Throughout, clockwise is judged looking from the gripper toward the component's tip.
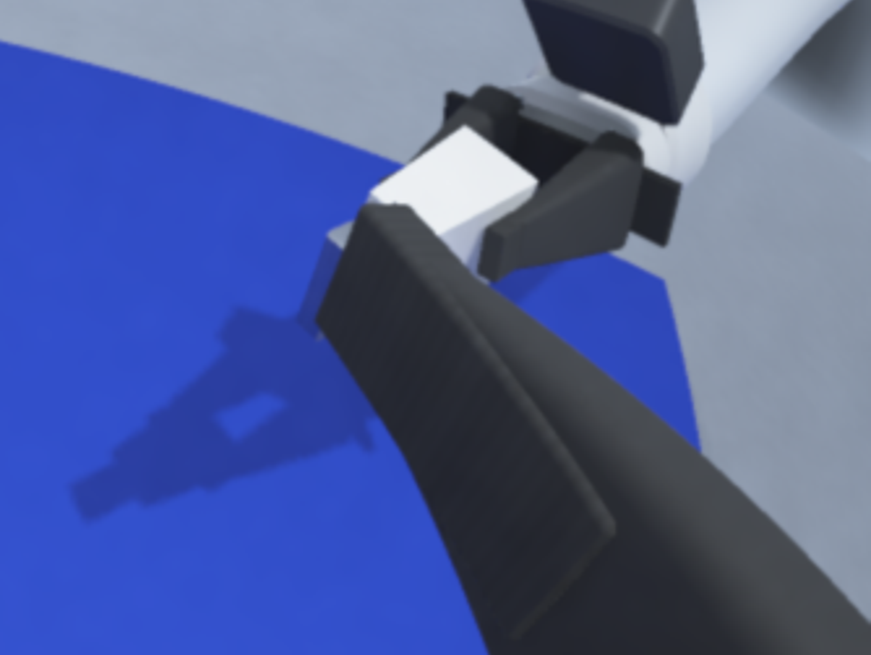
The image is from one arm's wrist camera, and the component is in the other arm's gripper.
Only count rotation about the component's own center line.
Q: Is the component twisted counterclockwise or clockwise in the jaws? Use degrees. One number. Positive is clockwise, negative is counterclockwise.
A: -15
